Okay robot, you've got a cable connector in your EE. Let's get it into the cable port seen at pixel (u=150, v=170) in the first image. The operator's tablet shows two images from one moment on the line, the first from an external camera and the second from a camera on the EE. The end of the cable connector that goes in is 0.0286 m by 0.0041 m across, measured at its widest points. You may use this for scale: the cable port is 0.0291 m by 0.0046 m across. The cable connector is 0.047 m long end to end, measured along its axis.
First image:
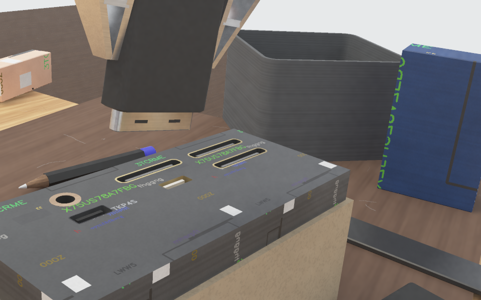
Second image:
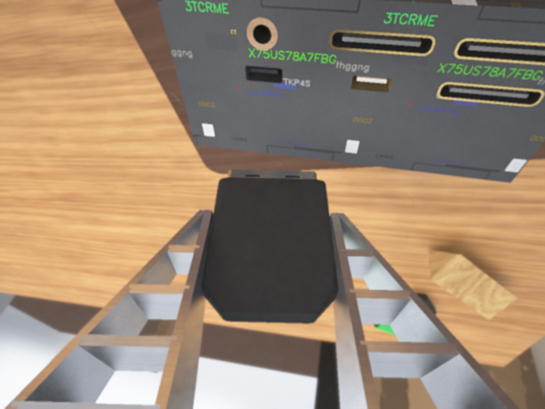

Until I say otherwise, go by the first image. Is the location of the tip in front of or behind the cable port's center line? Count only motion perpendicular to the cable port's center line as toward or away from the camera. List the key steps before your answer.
The first image: tip at (152, 129), cable port at (150, 170)
The second image: tip at (272, 174), cable port at (380, 42)
Let g be the gap along the axis, d the offset away from the first image's camera, and s the offset to the right in the first image
s ≈ 0.2 mm
In the first image it looks 11.8 mm out along the axis: 0.92 g + 0.4 d = 11.8
In the second image it looks -33.8 mm across the axis (right is positive): 0.83 d + 0.55 s = -33.8
Solving: g = 30.6 mm, d = -40.9 mm
So: In front
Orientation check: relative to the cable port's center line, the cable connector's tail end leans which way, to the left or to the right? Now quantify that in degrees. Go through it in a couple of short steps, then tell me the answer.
Tip at (152, 129)
30 mm back along its center line: (169, 24)
If it were straight, that would be at (155, 23)
The difference has a component of 14.2 px to the right
At about 3.73 px/mm, that's 14.2 / 3.73 = 3.8 mm
Its tail end leans asin(3.8 / 30) = 7° that way, so its tip points to the left
So: Right, 7°
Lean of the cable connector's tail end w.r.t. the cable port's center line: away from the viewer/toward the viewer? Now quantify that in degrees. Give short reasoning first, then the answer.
Tip at (152, 129)
30 mm back along its center line: (169, 24)
If it were straight, that would be at (155, 23)
The difference has a component of 2.5 px away from the viewer
At about 0.63 px/mm, that's 2.5 / 0.63 = 4.0 mm
Its tail end leans asin(4.0 / 30) = 8° that way, so its tip points toward the viewer
So: Away, 8°
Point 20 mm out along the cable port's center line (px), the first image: (151, 119)
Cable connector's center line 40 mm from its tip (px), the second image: (269, 288)
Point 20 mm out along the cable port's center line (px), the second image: (381, 78)
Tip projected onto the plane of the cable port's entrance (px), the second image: (288, 117)
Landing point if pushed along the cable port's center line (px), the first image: (149, 224)
